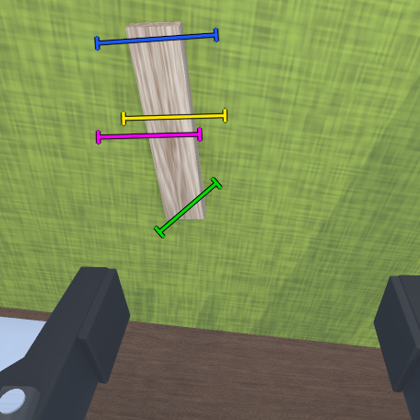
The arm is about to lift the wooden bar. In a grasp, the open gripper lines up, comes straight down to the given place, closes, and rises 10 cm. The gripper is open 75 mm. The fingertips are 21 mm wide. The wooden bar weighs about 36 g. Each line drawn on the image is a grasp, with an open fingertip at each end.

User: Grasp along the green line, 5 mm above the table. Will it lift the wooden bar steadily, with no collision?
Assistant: No
